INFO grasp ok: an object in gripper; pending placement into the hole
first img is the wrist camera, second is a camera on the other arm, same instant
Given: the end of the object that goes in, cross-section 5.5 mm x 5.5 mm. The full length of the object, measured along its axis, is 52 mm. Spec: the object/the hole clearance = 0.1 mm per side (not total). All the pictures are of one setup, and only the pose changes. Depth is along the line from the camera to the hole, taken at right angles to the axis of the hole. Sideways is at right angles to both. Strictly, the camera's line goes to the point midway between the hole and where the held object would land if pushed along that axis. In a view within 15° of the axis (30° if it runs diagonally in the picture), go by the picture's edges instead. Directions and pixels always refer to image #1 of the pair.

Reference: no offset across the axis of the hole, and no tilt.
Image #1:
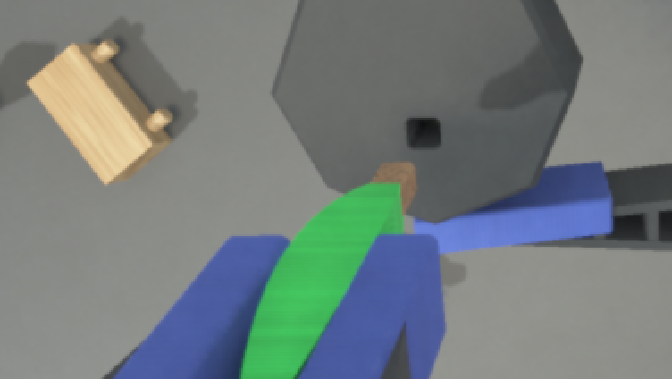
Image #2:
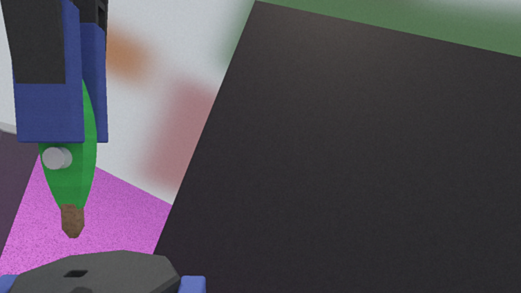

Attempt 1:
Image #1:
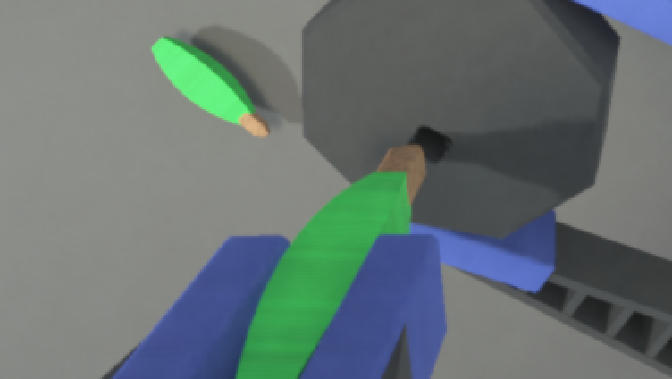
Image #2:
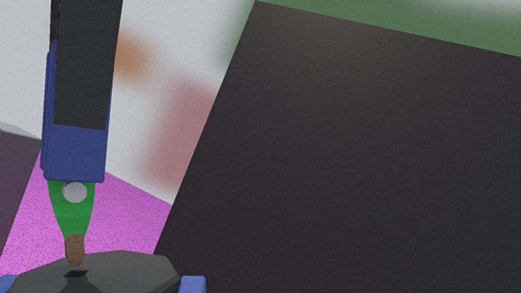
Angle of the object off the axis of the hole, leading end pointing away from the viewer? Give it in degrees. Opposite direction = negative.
0
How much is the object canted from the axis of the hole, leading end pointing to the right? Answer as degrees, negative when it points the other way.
0
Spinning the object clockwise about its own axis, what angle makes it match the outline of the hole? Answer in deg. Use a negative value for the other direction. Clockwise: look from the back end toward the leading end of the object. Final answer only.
32
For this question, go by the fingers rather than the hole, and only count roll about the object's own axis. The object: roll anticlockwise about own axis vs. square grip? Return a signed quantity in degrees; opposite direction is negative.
0
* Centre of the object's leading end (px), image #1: x=414, y=150
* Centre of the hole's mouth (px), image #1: x=429, y=145
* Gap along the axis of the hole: 2.0 mm

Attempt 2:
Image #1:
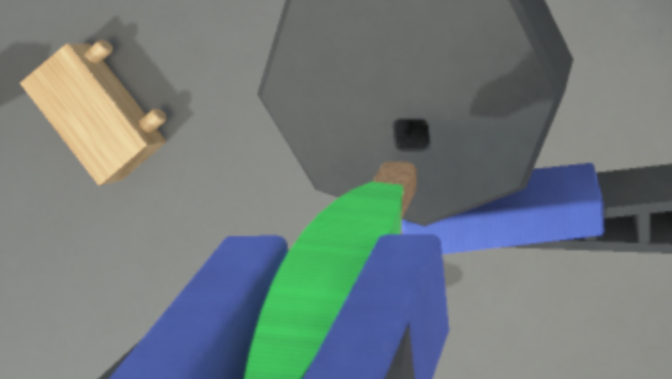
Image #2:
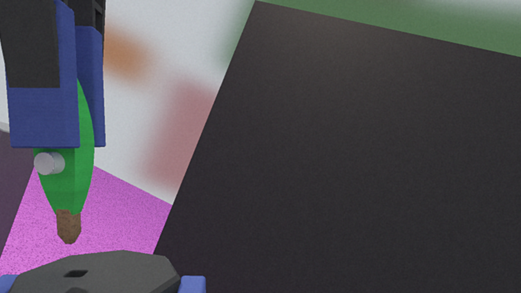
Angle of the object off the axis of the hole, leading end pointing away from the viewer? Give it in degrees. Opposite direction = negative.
0
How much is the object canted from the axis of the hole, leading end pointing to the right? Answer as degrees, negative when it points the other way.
0
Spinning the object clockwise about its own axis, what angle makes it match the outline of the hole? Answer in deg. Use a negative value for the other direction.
-8
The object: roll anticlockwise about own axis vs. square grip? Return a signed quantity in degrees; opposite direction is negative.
-8
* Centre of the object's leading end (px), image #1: x=404, y=168
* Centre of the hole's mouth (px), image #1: x=412, y=134
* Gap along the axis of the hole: 10.4 mm

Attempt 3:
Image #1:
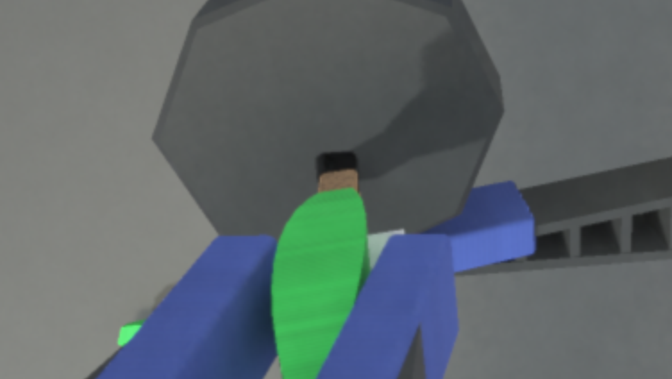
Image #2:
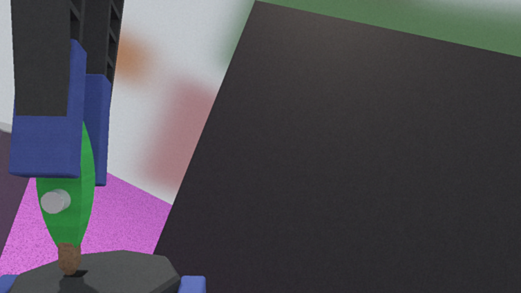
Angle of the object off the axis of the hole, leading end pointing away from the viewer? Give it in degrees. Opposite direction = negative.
3
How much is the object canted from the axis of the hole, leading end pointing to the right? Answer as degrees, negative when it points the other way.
-2
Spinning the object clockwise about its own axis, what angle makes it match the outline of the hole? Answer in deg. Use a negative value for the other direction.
2
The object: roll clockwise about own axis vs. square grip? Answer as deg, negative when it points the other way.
-1
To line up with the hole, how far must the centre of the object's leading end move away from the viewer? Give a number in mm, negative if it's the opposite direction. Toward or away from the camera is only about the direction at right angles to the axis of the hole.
-1.3
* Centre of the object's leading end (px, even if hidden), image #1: x=341, y=177
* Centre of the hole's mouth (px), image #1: x=337, y=169
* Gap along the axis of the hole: 0.2 mm

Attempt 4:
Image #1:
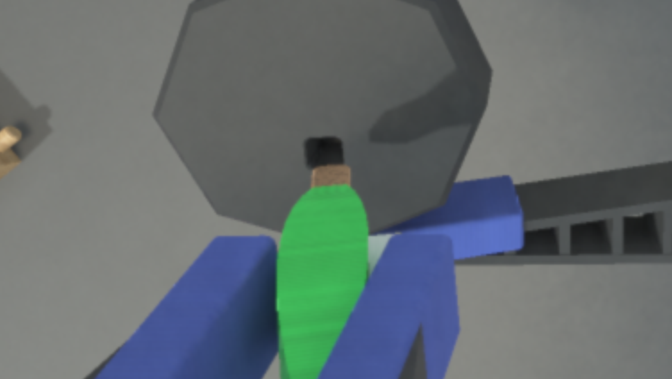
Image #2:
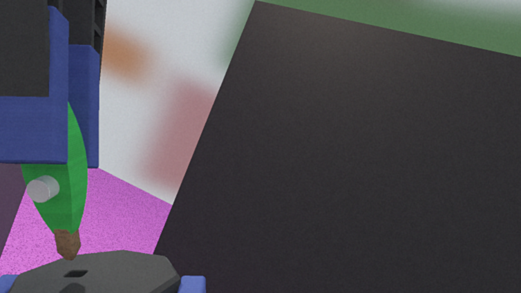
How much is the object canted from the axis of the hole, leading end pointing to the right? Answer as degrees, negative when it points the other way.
-10
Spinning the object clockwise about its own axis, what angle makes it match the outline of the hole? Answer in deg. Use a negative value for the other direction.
-3
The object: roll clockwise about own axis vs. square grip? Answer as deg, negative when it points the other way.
6
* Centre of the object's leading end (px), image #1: x=332, y=171
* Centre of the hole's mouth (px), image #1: x=324, y=153
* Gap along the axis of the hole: 5.9 mm
